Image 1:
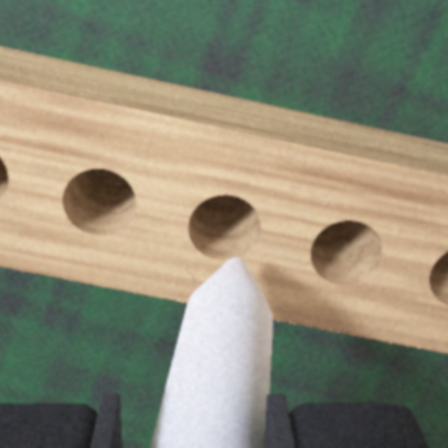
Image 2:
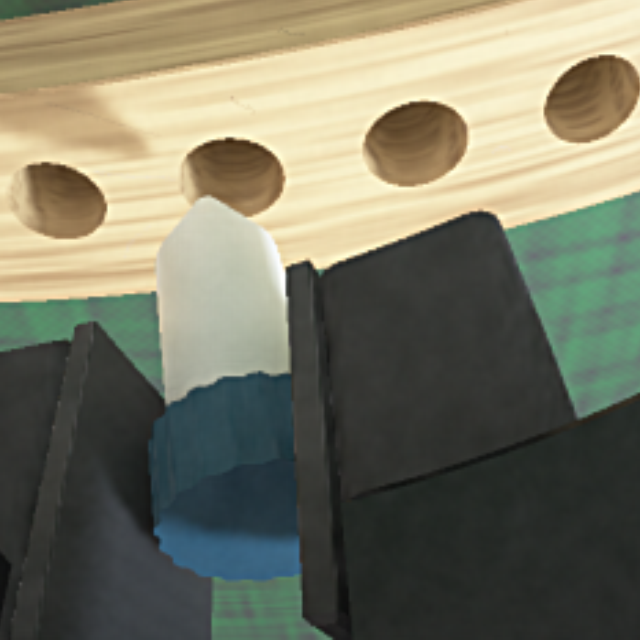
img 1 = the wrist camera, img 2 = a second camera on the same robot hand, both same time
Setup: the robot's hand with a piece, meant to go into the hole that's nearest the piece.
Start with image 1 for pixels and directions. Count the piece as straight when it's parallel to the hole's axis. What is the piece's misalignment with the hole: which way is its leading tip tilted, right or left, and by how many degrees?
Right, 11 degrees

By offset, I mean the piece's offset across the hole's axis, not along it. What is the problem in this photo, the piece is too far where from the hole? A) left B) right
B

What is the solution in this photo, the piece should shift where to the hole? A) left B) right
A

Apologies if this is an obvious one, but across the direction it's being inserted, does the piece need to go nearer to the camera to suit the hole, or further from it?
nearer

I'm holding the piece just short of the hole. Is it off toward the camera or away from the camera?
It's off away from the camera.

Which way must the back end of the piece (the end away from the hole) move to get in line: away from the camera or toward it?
Toward it

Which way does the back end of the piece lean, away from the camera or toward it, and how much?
Away from the camera, 3 degrees.
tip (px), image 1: (237, 265)
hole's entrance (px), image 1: (224, 228)
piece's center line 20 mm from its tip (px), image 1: (221, 364)
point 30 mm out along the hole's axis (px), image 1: (238, 355)
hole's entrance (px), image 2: (231, 180)
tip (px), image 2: (207, 208)
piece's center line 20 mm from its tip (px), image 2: (226, 312)
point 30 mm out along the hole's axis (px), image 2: (226, 363)
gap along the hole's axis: 7.5 mm
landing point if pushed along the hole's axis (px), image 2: (209, 170)
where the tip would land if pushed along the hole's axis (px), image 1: (233, 240)

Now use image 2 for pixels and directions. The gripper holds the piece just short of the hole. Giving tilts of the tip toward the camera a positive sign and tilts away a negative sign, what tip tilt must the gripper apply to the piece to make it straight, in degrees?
+9°
